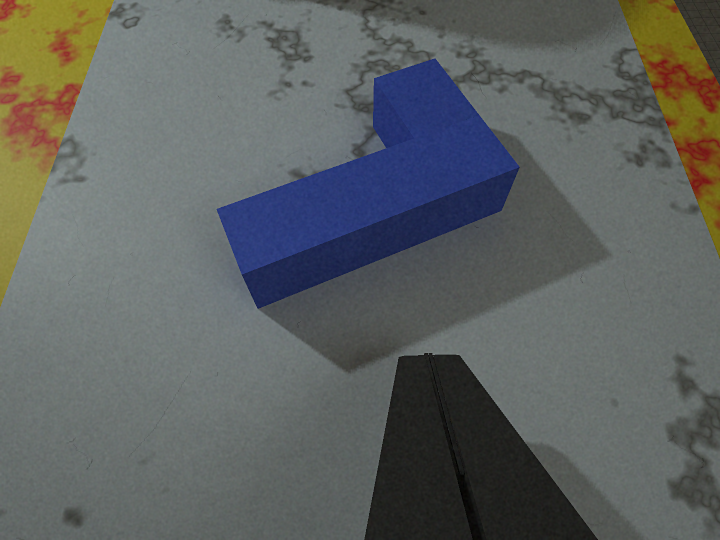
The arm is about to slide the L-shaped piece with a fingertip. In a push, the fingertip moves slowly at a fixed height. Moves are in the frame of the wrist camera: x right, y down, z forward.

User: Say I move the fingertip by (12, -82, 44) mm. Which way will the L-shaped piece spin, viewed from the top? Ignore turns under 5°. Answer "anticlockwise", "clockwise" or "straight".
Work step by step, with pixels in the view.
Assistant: The push goes from (427, 364) to (445, 106).
In the view, it goes mostly up.
The center of mass is at (384, 185). Projected to the push's height, it's at (385, 173).
The push's line passes right of the center of mass.
Pushing up, right of the center of mass, turns it counterclockwise.
Answer: anticlockwise

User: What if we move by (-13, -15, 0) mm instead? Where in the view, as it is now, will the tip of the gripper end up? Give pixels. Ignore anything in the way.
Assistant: (376, 305)

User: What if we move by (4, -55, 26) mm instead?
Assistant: (430, 174)

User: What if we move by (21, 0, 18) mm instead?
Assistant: (488, 352)
